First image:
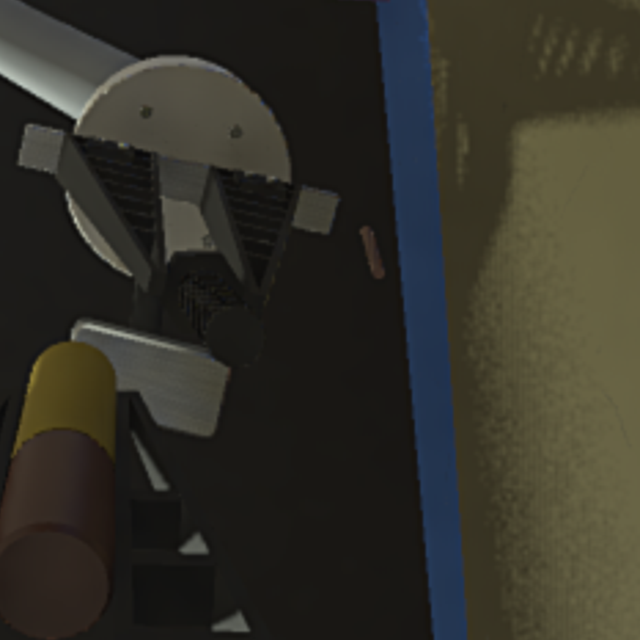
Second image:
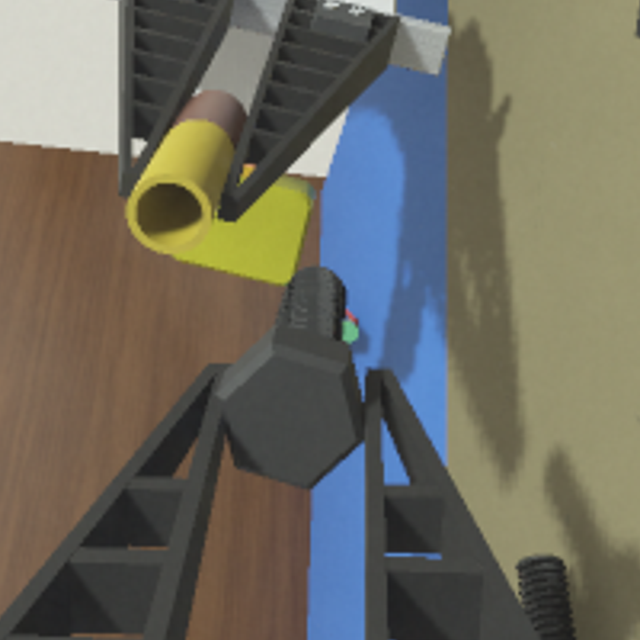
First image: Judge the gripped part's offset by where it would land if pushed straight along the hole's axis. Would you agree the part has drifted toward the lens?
Yes
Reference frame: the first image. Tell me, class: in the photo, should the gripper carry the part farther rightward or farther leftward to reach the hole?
It should carry it farther leftward.
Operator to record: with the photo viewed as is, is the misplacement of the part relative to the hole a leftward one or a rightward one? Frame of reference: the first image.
Rightward
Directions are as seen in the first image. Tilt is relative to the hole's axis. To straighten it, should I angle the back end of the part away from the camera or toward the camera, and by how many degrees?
Toward the camera, 9 degrees
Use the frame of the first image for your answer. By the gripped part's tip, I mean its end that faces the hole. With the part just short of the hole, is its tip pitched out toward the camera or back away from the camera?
Out toward the camera
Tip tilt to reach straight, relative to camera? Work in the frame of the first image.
9° away from the camera.
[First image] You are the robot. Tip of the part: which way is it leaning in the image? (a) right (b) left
a
